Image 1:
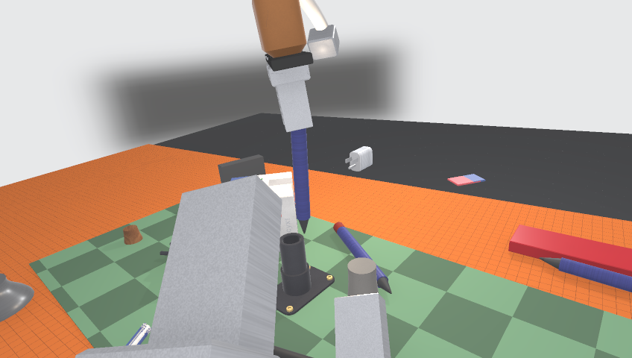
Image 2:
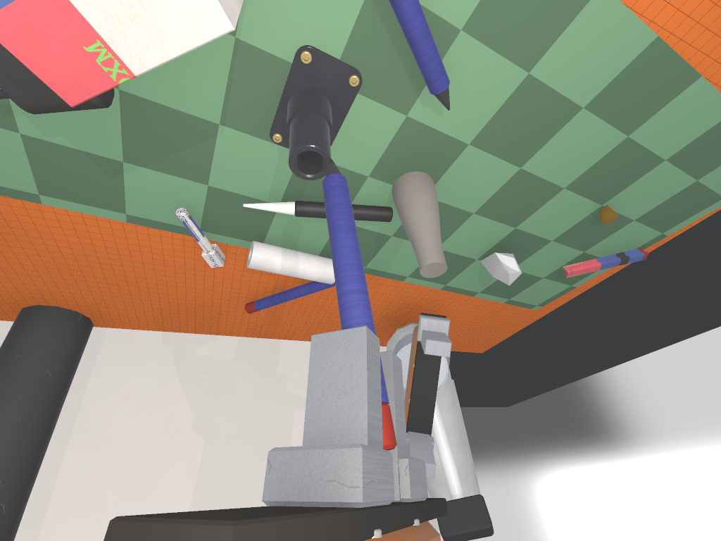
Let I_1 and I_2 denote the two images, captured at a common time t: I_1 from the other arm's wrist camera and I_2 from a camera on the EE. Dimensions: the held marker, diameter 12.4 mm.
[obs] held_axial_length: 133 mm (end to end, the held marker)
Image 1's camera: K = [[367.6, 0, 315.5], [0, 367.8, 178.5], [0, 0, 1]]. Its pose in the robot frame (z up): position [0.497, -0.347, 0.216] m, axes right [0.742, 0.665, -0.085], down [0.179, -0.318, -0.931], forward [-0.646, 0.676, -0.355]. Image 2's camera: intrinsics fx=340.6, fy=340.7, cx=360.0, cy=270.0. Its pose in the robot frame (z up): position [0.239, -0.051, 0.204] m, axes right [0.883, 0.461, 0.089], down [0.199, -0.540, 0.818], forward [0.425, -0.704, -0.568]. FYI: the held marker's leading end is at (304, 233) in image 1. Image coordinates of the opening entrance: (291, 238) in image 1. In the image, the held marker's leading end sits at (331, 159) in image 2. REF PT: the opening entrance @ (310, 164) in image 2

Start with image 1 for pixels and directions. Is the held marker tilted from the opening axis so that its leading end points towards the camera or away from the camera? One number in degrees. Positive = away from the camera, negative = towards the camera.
4
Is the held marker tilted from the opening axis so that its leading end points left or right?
left
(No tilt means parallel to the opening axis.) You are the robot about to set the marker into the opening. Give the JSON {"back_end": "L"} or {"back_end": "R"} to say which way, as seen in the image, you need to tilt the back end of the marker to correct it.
{"back_end": "L"}
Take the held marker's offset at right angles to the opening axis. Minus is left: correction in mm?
-12 mm
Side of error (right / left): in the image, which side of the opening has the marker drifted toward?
Right
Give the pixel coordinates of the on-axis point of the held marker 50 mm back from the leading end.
(301, 182)
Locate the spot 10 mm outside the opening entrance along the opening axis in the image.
(289, 228)
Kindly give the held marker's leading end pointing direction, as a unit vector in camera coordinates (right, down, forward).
[0.04, 0.91, 0.42]
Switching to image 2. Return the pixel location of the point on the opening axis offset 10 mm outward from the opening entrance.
(310, 176)
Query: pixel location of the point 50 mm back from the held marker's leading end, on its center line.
(343, 237)
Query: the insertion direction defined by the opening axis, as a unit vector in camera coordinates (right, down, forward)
[-0.09, -0.82, 0.57]
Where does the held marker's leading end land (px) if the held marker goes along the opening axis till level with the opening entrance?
(330, 155)
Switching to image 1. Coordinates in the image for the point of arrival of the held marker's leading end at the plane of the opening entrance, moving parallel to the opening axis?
(304, 236)
